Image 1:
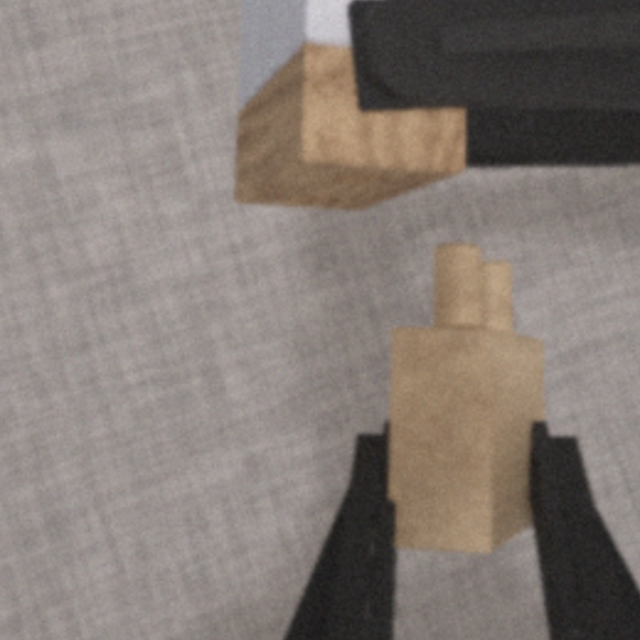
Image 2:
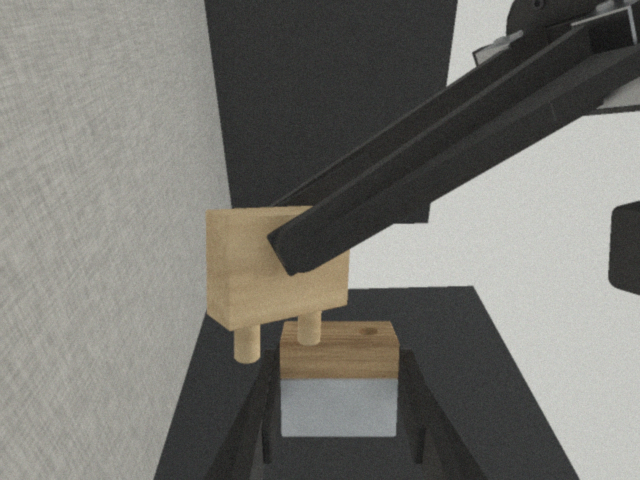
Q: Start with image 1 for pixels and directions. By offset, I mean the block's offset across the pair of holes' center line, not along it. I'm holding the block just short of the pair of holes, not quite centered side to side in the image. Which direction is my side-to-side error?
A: Rightward.

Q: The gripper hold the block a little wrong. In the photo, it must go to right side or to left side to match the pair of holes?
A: Left side

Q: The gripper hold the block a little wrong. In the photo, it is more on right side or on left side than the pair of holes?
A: Right side

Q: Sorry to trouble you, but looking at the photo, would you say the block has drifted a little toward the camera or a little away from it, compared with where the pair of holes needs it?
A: away

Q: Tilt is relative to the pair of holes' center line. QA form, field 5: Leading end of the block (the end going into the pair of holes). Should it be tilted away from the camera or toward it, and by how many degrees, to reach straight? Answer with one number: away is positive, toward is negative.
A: -2°
